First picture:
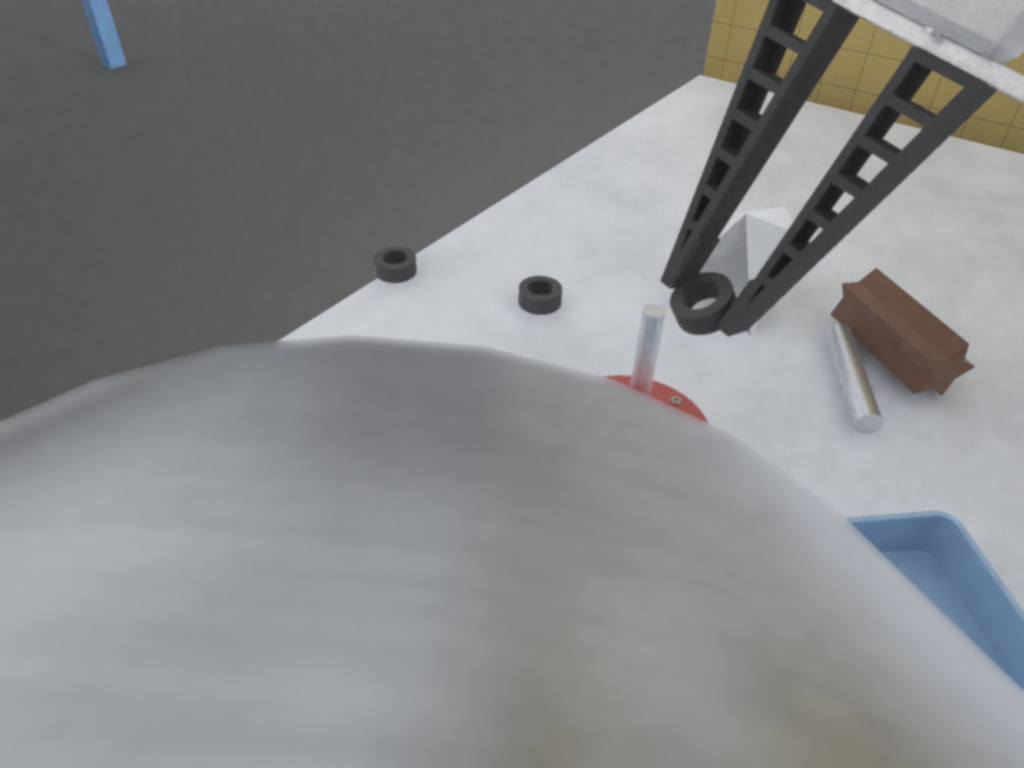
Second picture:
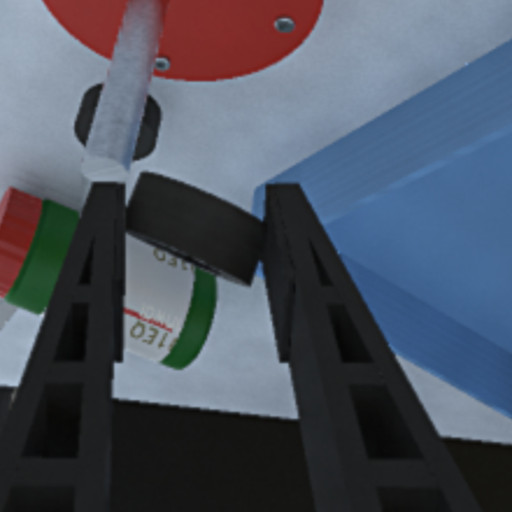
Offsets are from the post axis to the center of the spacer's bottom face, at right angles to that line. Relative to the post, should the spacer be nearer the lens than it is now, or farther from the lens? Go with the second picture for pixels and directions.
Farther
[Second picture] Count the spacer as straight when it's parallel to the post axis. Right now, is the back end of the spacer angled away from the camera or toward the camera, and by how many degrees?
Away from the camera, 26 degrees
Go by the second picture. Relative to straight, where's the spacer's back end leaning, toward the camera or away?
It's leaning away from the camera.
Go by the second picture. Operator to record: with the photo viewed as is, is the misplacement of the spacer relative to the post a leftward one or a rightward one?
Rightward
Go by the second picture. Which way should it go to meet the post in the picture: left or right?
Left
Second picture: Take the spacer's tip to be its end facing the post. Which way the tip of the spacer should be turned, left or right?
It should be turned to the left.
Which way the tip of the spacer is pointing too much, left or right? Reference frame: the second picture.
It points too much to the right.
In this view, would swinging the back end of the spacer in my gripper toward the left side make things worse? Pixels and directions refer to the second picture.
Yes
